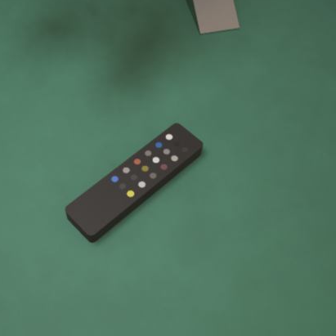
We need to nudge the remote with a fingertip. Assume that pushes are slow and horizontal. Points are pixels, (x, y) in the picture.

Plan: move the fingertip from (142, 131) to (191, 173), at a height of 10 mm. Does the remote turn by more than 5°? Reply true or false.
true
